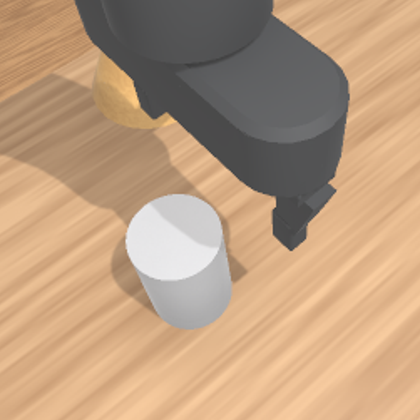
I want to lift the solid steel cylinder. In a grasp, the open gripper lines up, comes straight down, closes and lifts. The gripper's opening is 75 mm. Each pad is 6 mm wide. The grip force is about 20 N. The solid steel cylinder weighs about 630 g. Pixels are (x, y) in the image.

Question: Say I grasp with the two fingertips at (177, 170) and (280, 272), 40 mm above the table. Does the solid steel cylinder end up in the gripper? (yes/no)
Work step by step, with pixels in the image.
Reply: Way in: clear.
Between the pads: nothing. They close 4 mm to the side of it.
Answer: no
